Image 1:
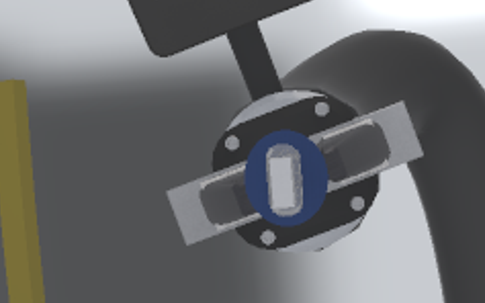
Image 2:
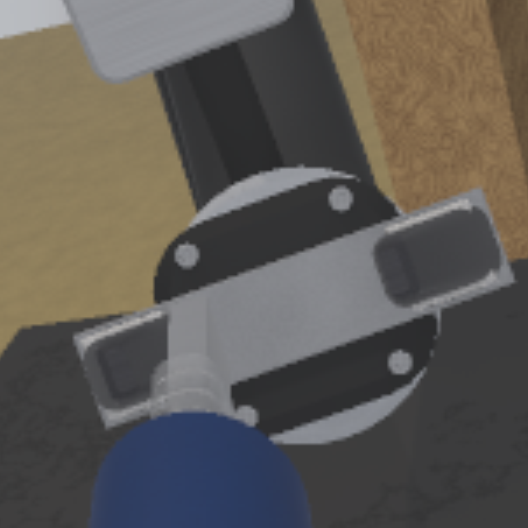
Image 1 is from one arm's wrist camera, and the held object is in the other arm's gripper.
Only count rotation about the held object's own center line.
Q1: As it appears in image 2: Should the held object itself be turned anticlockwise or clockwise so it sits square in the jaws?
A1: clockwise

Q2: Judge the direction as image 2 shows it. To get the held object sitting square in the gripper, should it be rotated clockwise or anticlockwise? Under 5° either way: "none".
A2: clockwise
